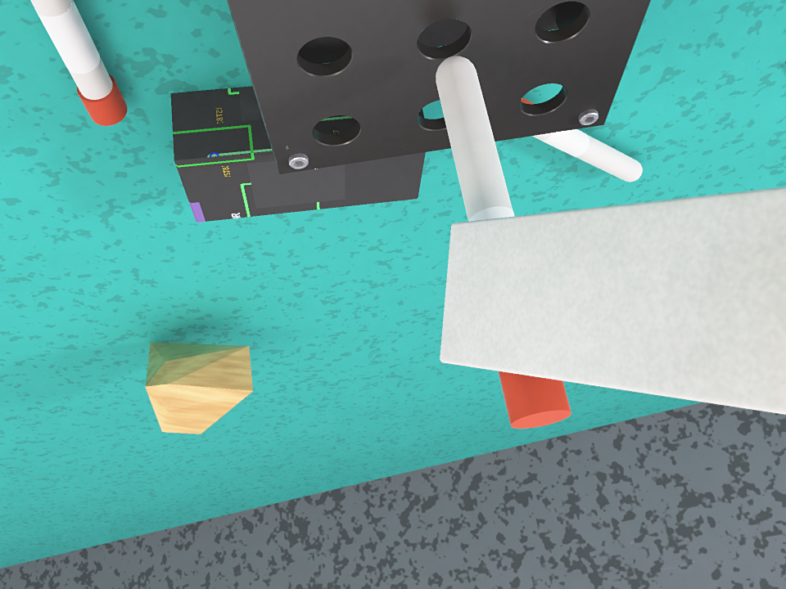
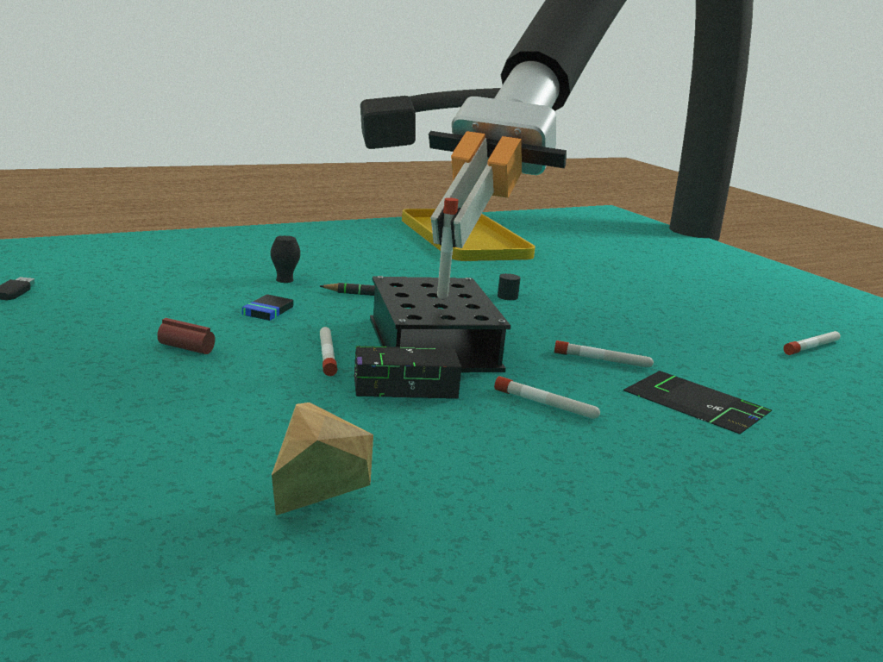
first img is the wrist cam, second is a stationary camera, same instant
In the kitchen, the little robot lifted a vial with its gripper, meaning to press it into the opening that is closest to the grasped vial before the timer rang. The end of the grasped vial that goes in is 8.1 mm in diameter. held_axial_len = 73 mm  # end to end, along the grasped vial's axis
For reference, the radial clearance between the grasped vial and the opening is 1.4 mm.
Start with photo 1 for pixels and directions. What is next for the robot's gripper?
It's lined up and straight, so guide it straight in.
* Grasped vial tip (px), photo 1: (452, 61)
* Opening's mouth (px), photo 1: (444, 40)
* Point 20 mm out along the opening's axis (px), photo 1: (464, 120)
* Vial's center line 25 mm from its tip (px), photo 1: (478, 166)
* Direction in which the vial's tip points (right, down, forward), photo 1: [-0.16, -0.90, 0.40]
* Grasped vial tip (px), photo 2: (442, 299)
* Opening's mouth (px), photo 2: (440, 306)
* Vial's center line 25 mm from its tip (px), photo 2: (445, 266)
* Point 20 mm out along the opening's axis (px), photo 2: (443, 279)
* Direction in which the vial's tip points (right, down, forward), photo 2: [-0.09, 0.93, 0.35]
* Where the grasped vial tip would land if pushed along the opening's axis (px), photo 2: (441, 306)
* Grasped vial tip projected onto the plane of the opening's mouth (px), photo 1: (447, 41)
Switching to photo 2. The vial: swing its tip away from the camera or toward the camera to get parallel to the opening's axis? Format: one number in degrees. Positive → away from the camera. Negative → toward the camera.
0
